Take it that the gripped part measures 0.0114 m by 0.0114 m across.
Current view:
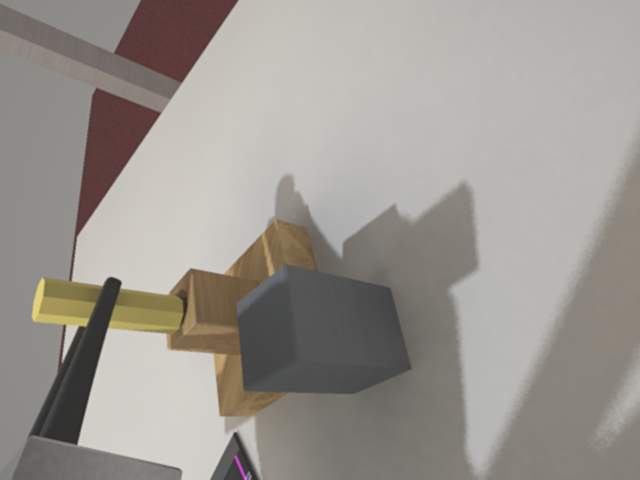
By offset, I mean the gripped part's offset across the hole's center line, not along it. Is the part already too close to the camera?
Yes
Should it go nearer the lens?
No
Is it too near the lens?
Yes
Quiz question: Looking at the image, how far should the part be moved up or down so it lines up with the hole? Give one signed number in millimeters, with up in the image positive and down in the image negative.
+2.1 mm
